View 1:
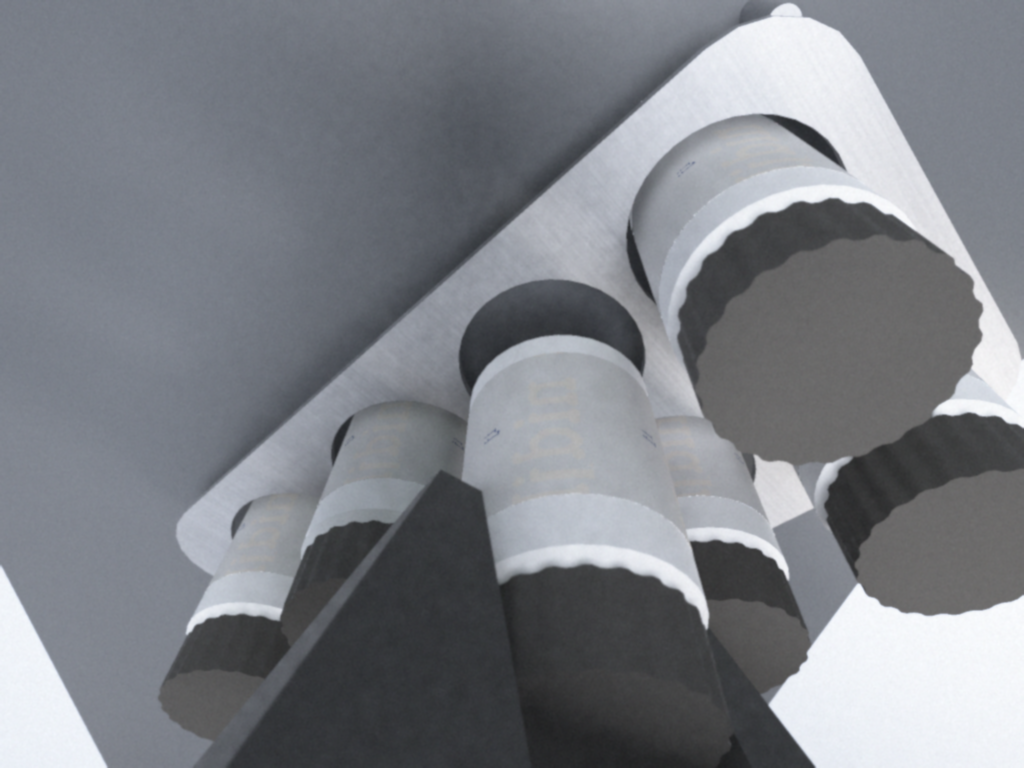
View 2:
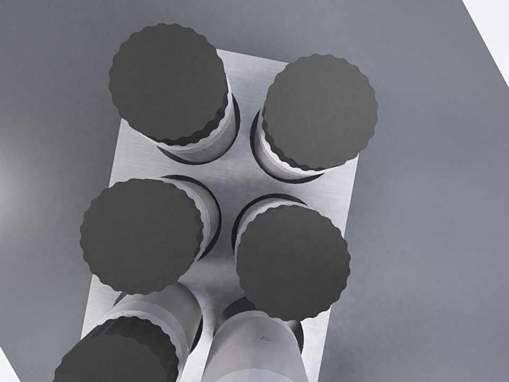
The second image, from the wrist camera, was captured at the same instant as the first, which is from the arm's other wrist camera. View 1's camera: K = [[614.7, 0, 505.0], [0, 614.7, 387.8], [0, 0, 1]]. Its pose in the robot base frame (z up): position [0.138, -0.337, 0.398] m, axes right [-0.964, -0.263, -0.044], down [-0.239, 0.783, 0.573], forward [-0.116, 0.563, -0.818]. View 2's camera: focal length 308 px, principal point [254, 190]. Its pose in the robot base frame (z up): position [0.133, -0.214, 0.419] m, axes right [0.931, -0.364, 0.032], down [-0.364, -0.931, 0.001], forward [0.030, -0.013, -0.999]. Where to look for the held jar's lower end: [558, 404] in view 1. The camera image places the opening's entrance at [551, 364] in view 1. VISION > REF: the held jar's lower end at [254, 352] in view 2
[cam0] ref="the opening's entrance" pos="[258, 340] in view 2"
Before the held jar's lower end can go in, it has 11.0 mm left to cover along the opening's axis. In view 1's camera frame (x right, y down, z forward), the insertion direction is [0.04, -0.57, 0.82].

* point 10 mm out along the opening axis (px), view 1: [552, 393]
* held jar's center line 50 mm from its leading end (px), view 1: [578, 652]
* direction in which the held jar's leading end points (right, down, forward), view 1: [0.02, -0.59, 0.81]
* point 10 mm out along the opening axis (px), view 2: [259, 352]
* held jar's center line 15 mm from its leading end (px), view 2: [254, 376]
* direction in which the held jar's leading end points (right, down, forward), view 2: [0.00, 0.00, 1.00]
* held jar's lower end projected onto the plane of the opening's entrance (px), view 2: [253, 338]
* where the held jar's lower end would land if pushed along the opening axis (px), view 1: [556, 372]
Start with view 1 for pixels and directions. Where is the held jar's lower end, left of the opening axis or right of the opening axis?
right
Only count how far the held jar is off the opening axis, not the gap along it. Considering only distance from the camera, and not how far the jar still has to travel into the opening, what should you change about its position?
Move it closer to the camera
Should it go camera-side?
Yes.
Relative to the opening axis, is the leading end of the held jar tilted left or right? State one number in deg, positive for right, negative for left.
-1.3
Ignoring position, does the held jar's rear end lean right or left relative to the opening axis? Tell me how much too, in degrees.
right, 1.3°
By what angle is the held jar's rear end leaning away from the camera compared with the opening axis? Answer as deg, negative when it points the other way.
1.3
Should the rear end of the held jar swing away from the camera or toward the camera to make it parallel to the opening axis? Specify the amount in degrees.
toward, 1.3°
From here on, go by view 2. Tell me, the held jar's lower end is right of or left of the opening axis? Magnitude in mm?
left, 1.9 mm
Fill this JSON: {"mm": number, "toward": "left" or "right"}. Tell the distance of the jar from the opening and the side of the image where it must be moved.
{"mm": 1.9, "toward": "right"}
